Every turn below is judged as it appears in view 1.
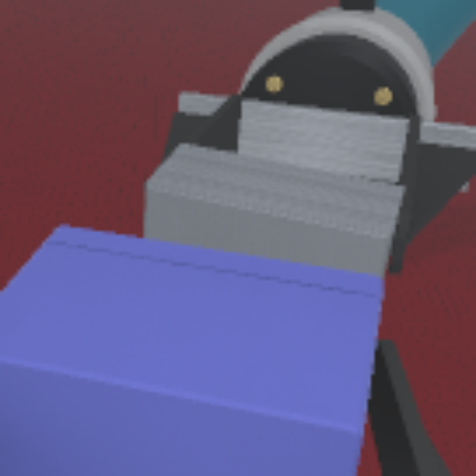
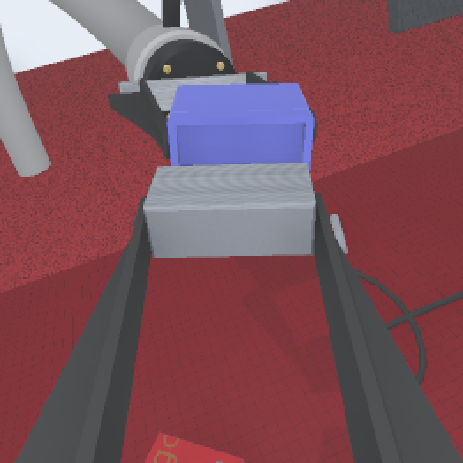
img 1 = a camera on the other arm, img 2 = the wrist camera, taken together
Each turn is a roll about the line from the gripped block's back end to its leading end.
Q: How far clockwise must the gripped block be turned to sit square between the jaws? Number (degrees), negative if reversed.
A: -2.3

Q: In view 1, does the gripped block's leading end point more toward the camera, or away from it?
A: toward

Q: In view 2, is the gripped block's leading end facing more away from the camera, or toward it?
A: away
